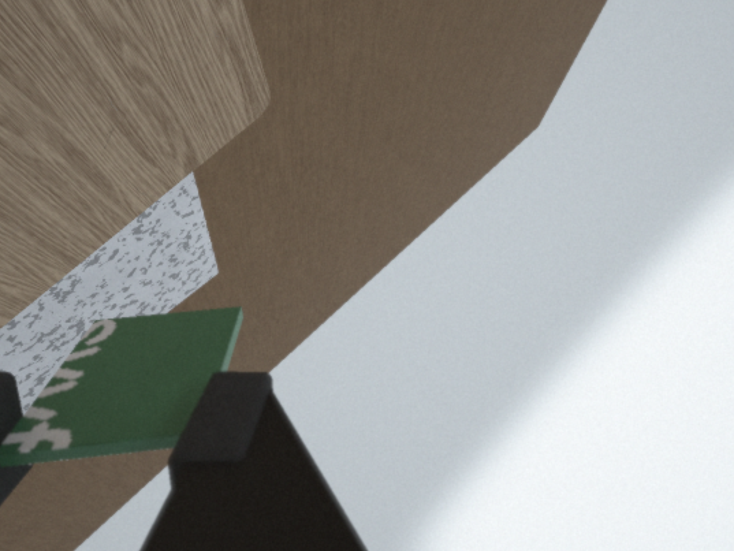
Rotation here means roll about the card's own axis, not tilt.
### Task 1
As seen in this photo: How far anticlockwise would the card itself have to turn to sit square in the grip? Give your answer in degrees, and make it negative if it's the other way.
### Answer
-4
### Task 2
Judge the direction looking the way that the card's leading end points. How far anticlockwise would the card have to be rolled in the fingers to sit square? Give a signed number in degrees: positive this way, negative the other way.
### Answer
-4
